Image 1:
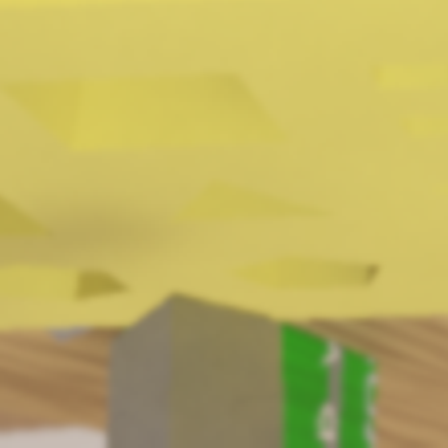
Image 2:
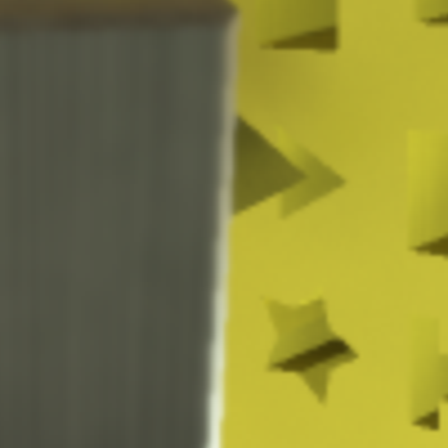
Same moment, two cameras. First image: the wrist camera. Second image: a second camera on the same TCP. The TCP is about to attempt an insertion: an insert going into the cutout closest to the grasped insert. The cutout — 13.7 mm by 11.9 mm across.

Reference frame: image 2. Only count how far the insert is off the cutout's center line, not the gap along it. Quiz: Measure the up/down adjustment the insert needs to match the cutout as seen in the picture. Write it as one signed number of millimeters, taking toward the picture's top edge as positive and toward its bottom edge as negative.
-3.0 mm
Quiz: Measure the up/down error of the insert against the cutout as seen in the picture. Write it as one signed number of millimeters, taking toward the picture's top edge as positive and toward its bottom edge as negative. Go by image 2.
+3.0 mm
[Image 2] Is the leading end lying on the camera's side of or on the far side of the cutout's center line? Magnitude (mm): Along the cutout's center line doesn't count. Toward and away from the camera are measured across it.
camera's side, 1.4 mm
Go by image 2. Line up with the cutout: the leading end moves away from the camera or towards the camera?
away
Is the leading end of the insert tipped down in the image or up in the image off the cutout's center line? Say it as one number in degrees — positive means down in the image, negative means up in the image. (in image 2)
-6
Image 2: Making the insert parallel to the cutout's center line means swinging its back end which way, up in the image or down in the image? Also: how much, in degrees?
up, 6 degrees
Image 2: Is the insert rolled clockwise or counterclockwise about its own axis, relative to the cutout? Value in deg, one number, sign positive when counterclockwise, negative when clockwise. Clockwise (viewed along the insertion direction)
-6
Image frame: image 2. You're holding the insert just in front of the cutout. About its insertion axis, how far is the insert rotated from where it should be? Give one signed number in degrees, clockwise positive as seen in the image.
+6°
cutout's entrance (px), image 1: (240, 206)
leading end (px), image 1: (187, 312)
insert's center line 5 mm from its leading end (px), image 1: (187, 384)
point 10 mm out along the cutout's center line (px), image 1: (228, 345)
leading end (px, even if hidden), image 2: (264, 164)
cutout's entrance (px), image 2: (300, 176)
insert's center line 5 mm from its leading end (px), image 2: (239, 176)
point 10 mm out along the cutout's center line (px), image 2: (251, 192)
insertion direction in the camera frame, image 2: [0.78, -0.26, 0.56]
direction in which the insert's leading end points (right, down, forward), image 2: [0.75, -0.37, 0.55]
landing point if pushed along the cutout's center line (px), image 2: (301, 152)
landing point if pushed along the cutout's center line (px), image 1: (198, 206)
